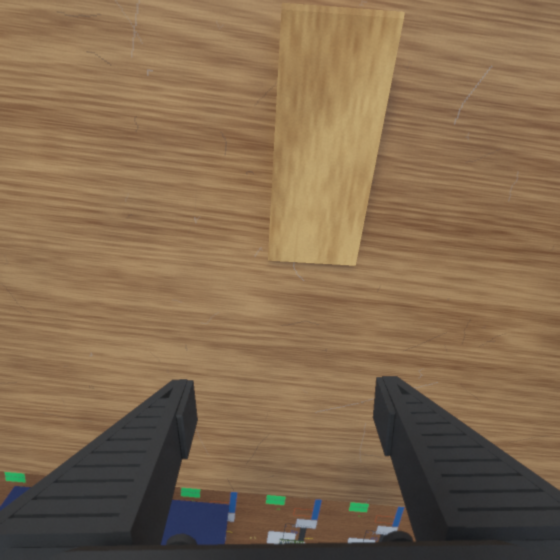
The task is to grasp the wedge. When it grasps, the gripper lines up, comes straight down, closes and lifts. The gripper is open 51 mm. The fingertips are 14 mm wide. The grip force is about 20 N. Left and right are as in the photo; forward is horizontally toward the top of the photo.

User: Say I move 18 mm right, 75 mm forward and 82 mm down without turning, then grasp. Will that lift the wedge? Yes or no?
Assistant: Yes

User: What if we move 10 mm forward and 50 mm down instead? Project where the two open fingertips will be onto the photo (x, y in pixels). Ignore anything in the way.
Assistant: [217, 296] and [348, 294]

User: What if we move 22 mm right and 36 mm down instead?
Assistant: [275, 336] and [413, 334]
